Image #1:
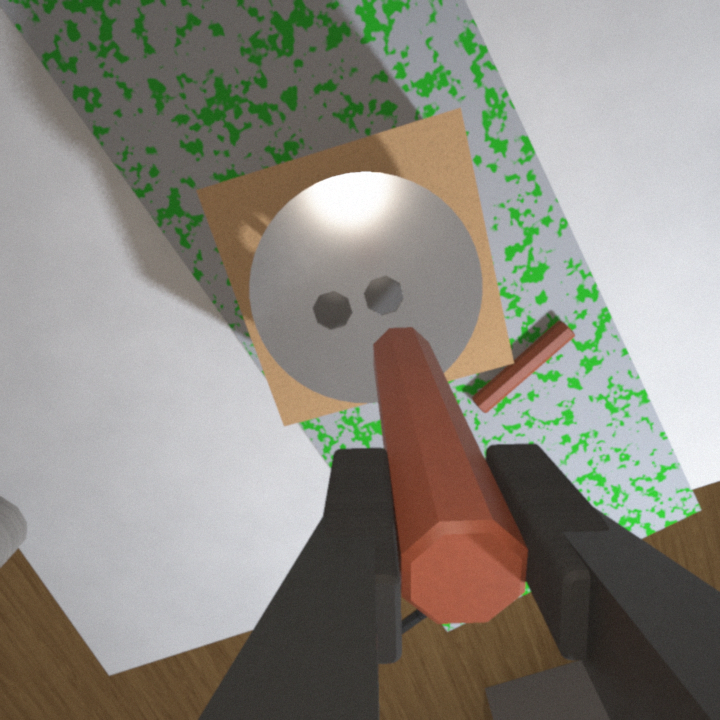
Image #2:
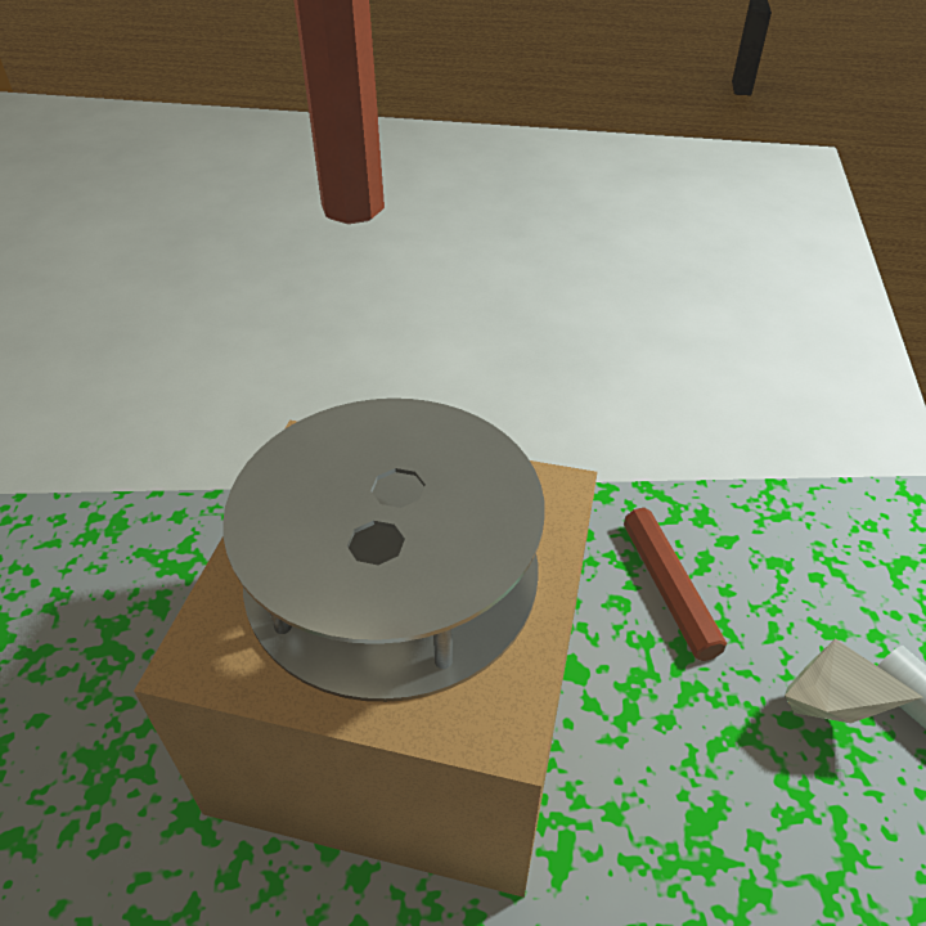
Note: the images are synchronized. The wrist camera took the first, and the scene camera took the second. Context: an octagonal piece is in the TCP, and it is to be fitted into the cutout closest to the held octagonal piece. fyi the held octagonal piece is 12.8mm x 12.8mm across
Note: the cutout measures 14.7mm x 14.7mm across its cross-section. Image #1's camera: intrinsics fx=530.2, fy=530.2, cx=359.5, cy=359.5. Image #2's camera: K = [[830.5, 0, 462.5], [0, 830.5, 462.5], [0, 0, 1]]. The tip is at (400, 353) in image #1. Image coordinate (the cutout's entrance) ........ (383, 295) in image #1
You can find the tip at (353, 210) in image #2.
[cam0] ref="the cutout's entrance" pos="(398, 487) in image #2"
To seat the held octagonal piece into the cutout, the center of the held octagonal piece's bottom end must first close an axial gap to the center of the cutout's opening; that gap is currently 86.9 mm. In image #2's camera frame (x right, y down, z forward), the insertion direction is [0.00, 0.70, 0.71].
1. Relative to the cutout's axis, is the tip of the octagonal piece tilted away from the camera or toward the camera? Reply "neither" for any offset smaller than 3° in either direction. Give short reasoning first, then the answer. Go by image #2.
If it were straight, the octagonal piece would be seen about 62° from end-on
It's seen about 61° from end-on
Its tail end leans 62 - 61 = 1° toward the camera, so its tip points away from the camera
Answer: neither
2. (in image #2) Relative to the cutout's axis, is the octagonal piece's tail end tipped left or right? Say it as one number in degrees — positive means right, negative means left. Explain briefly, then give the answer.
Tip at (353, 210)
30 mm back along its center line: (338, 65)
If it were straight, that would be at (338, 65)
The difference has a component of 0.1 px left
At about 5.3 px/mm, that's 0.1 / 5.3 = 0.0 mm
Its tail end leans asin(0.0 / 30) = 0° that way
Answer: 0
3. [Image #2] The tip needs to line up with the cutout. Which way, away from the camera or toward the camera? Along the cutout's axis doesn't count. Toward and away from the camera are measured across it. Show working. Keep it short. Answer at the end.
Image #2: tip at (353, 210), cutout at (398, 487)
Image #1: tip at (400, 353), cutout at (383, 295)
Let g be the gap along the axis, d the offset away from image #2's camera, and s the offset to the right in image #2
s ≈ -4.6 mm
In image #2 it looks 60.4 mm out along the axis: 0.68 g + 0.73 d + 0.01 s = 60.4
In image #1 it looks -0.2 mm across the axis (right is positive): 0.94 d + 0.33 s = -0.2
Solving: g = 87.4 mm, d = 1.4 mm
Answer: Toward
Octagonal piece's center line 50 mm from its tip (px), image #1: (432, 462)
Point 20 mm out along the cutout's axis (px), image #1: (387, 307)
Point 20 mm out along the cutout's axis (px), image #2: (393, 437)
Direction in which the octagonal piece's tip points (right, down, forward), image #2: [0.00, 0.70, 0.72]
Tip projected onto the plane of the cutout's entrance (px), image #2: (381, 485)
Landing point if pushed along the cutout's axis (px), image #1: (379, 284)
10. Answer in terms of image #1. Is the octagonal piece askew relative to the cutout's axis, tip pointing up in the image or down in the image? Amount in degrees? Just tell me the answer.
0°
